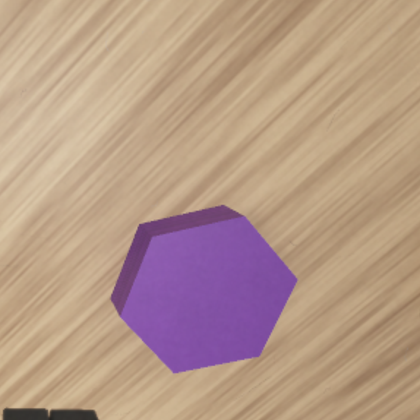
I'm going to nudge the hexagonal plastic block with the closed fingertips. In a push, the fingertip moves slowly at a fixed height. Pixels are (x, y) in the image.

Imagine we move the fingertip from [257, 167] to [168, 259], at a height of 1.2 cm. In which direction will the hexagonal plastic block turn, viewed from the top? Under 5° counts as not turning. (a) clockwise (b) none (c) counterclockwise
c
